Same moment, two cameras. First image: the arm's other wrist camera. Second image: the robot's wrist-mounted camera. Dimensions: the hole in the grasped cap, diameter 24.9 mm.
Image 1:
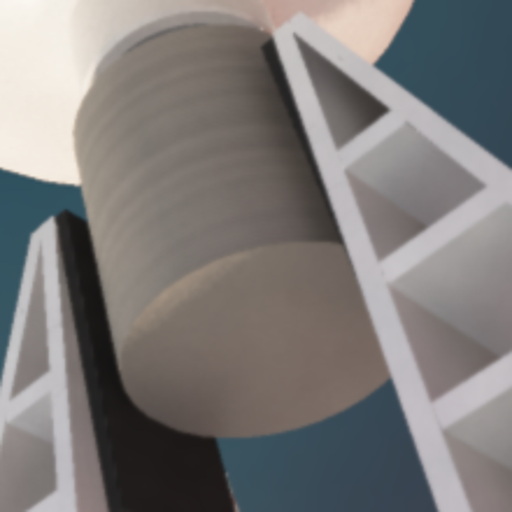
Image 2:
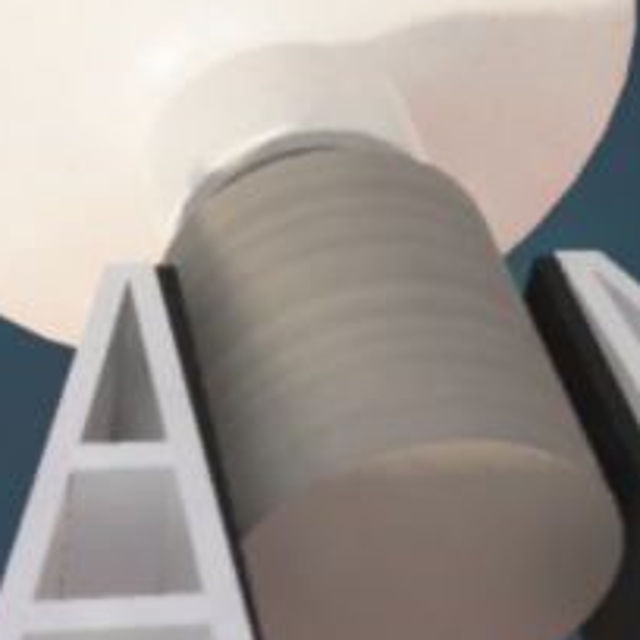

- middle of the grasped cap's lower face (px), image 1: (197, 123)
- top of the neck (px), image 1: (186, 91)
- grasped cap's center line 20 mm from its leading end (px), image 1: (243, 262)
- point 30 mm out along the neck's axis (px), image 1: (254, 299)
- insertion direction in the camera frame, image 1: [-0.11, -0.61, 0.78]
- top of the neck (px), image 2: (304, 238)
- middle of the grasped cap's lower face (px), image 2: (321, 281)
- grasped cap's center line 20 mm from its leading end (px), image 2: (383, 468)
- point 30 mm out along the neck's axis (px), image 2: (396, 518)
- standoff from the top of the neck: 5.5 mm
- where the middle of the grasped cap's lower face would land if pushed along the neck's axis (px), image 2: (307, 237)
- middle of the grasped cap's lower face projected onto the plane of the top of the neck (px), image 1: (187, 90)
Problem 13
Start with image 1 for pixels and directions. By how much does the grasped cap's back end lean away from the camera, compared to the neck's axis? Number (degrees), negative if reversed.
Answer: 0
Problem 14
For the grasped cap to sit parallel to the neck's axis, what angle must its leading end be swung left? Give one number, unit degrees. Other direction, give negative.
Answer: 0
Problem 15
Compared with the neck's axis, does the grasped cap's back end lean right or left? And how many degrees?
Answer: 0 deg
